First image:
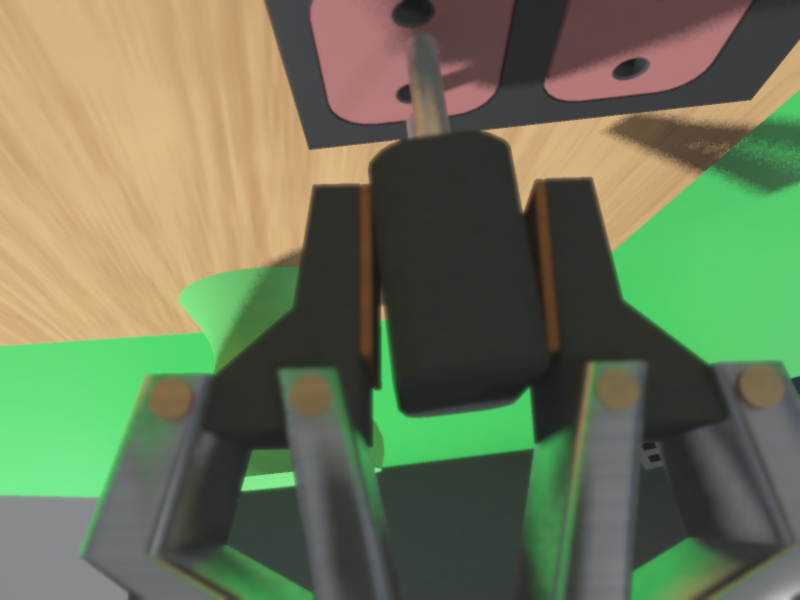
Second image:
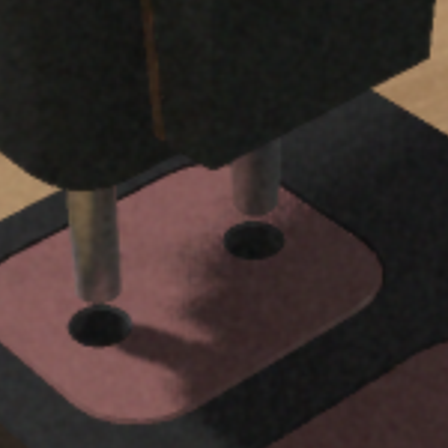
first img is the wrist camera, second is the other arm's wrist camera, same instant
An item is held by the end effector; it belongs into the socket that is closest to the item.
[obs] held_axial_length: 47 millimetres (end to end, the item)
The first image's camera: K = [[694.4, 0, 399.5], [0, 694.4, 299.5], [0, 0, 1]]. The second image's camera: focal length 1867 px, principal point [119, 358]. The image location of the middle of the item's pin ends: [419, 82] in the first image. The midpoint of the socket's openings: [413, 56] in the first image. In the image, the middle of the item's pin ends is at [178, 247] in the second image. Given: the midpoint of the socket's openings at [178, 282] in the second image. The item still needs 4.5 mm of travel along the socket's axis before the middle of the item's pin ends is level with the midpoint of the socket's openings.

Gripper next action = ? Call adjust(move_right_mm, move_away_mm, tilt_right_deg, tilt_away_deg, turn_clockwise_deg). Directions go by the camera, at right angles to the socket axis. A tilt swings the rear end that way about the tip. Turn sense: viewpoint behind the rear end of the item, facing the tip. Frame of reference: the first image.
adjust(-0.3, -0.1, 0, -1, 0)
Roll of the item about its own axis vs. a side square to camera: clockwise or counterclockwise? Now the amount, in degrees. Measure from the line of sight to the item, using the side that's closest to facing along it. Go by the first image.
5 degrees clockwise
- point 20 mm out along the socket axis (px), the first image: [430, 176]
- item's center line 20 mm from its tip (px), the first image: [437, 205]
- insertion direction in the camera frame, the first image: [-0.11, -0.95, 0.30]
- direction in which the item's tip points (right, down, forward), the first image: [-0.12, -0.95, 0.29]
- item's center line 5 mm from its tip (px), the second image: [177, 205]
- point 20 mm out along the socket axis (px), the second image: [172, 108]
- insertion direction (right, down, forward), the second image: [0.05, 0.74, 0.67]
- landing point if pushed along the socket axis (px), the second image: [180, 284]
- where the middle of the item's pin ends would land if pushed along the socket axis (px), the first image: [416, 57]
